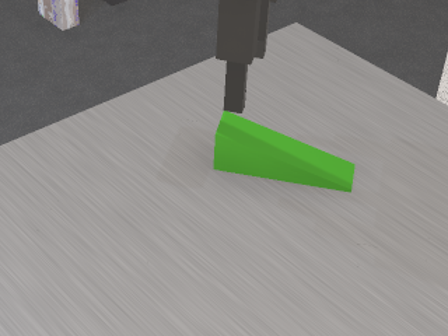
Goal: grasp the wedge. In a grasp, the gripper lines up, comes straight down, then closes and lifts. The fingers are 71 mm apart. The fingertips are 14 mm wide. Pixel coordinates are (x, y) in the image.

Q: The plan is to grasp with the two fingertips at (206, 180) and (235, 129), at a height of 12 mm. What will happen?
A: It's held firmly, and lifts cleanly.
